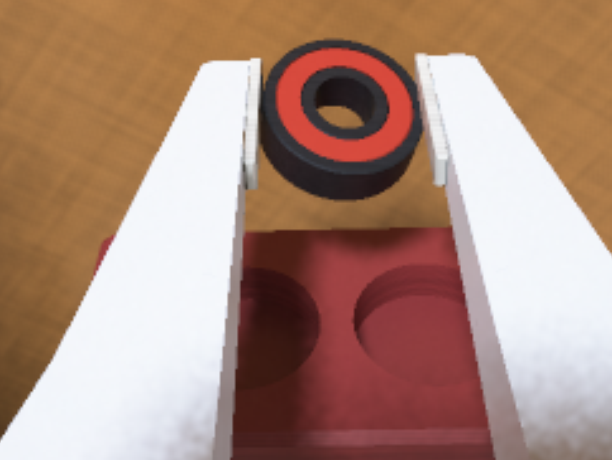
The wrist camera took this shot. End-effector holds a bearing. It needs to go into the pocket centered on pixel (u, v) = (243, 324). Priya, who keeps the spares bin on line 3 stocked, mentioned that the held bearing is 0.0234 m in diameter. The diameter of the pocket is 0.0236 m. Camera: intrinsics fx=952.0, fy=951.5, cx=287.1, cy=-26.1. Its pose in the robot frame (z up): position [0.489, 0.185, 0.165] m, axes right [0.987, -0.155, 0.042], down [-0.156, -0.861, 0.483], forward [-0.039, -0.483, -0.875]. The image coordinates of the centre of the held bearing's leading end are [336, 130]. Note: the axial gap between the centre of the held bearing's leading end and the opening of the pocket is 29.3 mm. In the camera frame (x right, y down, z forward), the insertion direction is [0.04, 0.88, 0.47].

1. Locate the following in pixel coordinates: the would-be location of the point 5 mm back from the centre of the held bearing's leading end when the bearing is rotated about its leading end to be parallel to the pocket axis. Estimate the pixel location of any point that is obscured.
[336, 102]
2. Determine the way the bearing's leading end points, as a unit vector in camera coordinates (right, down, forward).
[-0.13, 0.68, 0.72]
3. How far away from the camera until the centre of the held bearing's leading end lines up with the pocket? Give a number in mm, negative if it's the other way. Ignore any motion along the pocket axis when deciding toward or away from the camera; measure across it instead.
-9.0
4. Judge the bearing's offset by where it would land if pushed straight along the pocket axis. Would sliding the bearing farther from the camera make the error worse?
Yes
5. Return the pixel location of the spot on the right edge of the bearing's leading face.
[413, 133]
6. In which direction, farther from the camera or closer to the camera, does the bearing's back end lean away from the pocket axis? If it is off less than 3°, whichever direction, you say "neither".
closer
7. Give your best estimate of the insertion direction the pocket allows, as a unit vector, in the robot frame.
[-0.12, -0.99, 0.01]
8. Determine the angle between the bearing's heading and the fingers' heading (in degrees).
72
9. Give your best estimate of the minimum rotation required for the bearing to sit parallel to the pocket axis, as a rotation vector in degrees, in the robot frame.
[-19, 2, 9]
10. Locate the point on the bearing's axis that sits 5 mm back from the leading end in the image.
[342, 110]
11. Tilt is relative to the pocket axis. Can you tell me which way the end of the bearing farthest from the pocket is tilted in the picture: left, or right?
Right
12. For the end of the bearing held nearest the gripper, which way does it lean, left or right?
right
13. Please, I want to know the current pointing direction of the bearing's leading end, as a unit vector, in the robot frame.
[-0.26, -0.91, -0.31]
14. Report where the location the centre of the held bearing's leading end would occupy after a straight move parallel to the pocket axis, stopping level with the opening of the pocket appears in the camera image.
[338, 275]
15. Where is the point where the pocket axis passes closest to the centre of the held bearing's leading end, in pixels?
[231, 175]
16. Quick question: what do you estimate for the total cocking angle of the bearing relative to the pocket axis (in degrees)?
21
